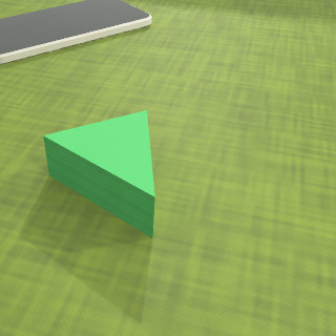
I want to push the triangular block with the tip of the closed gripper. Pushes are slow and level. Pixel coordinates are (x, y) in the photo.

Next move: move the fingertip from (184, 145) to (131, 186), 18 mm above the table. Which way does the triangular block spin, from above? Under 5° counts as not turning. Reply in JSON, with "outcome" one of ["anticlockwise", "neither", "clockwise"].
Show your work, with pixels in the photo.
In the photo, it goes mostly left.
The center of mass is at (114, 164). Projected to the push's height, it's at (114, 156).
The push's line passes below the center of mass.
Pushing left, below the center of mass, turns it clockwise.
Answer: {"outcome": "clockwise"}
